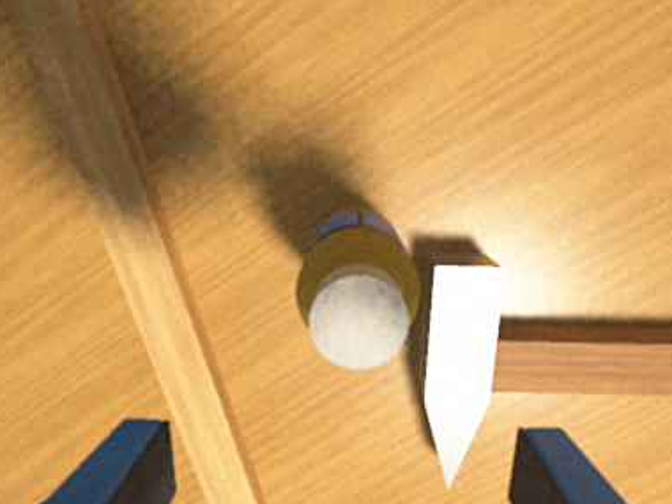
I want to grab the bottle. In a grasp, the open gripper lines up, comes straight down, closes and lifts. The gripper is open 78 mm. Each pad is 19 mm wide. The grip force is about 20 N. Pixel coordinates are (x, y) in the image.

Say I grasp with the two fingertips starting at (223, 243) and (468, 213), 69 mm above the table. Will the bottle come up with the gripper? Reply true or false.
false
